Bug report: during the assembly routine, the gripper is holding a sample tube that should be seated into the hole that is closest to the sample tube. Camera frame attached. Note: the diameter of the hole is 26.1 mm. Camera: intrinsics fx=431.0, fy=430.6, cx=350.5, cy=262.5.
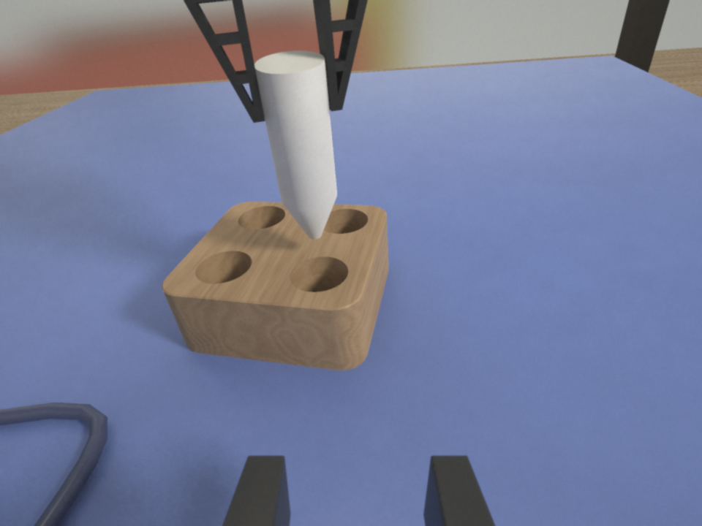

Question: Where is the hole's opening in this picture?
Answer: (319, 273)
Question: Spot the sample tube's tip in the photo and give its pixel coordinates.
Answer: (314, 235)
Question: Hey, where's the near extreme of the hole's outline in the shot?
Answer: (321, 291)
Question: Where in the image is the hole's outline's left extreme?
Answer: (289, 277)
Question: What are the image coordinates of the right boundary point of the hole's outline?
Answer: (348, 268)
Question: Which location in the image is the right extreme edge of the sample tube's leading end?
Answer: (321, 234)
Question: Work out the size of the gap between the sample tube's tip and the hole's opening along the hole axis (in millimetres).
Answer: 10.3 mm
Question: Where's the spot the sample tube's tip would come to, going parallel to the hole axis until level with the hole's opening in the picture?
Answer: (317, 253)
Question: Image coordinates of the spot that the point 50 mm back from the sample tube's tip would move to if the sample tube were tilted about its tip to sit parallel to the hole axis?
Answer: (298, 126)
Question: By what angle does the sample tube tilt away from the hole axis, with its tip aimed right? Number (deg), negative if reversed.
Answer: 0
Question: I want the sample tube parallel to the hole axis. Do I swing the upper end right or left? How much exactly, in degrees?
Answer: 0°
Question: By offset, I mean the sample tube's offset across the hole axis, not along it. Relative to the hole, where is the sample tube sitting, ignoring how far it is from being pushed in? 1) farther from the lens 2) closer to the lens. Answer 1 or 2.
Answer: 1
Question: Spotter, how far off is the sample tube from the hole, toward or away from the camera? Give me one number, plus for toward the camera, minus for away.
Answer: -15.7 mm
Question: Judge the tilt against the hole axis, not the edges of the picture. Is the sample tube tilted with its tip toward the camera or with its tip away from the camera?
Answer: It's tilted 7° with its tip away from the camera.
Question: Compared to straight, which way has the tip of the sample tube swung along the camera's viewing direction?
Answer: Away from the camera
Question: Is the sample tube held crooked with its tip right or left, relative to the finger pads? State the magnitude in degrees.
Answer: right, 1°
